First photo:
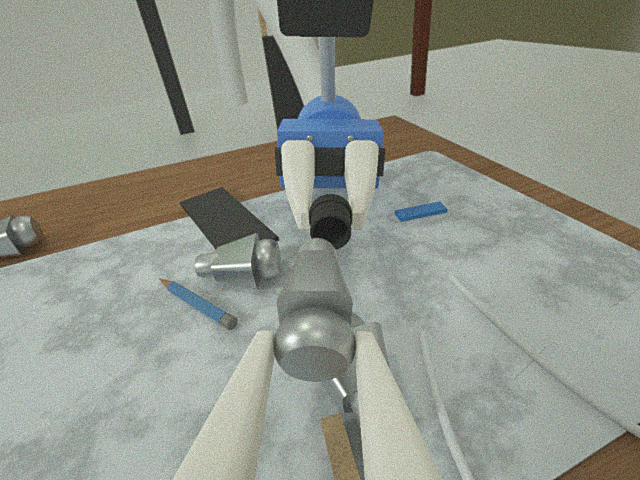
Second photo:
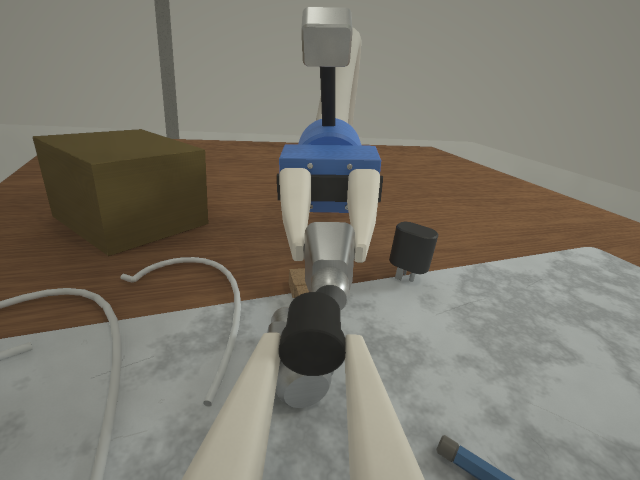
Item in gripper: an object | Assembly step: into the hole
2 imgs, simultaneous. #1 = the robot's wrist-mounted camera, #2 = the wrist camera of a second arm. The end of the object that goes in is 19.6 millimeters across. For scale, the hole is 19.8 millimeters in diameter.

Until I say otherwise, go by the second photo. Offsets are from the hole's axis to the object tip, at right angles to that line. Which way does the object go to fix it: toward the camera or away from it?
Toward the camera, 3.2 mm.
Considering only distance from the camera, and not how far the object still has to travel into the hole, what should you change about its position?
Move it closer to the camera
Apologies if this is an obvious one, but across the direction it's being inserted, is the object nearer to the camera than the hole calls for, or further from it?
further
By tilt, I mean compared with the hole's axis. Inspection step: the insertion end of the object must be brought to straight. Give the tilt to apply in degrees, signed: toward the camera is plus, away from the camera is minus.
-9°
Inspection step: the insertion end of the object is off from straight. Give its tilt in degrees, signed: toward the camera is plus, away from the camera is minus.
9°
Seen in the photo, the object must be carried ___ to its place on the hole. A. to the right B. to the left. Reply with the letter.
B
